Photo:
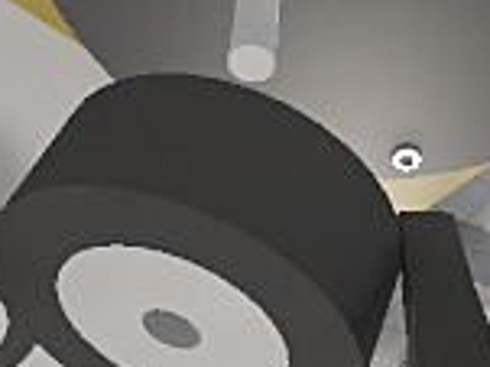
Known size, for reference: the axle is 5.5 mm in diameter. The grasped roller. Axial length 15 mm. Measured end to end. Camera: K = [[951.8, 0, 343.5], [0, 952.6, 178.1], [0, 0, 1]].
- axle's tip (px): (251, 63)
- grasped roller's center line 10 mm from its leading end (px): (192, 286)
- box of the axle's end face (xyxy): [228, 45, 274, 81]
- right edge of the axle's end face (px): (274, 66)
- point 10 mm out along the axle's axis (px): (245, 120)
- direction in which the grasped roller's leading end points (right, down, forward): [0.28, -0.69, 0.67]
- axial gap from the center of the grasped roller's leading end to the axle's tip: 22.9 mm
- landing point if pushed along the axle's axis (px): (247, 68)
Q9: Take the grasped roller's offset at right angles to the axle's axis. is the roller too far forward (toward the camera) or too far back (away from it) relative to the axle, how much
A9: too far back, 0.8 mm
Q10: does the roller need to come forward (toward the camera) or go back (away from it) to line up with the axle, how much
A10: forward, 0.8 mm
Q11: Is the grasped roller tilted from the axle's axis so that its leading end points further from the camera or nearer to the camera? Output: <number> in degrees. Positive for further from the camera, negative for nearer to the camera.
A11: -3
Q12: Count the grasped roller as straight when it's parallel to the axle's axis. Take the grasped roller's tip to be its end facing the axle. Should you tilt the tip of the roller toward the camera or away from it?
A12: away
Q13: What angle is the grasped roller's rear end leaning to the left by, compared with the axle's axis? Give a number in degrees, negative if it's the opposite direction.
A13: +16
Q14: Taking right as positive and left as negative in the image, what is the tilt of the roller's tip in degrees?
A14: 16°
